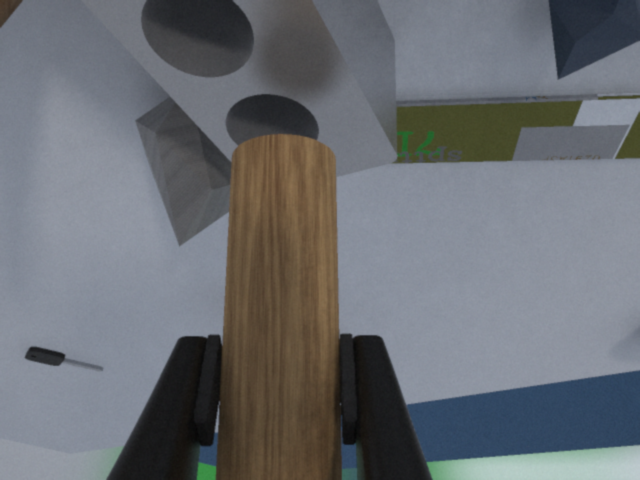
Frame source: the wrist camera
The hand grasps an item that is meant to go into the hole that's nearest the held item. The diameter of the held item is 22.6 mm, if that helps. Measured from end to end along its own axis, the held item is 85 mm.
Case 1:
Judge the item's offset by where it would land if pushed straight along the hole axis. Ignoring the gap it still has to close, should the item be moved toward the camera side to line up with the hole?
No
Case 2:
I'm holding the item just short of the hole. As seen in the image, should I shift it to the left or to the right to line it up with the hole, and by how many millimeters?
To the left, 4 mm
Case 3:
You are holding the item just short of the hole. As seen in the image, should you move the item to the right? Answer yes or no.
No
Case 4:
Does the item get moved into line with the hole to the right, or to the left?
left
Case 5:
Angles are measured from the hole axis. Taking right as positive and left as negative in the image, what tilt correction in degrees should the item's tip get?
6°
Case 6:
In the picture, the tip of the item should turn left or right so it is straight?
right
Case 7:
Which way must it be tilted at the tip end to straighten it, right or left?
right
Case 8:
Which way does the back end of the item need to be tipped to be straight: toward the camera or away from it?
The back end needs to be tipped toward the camera.
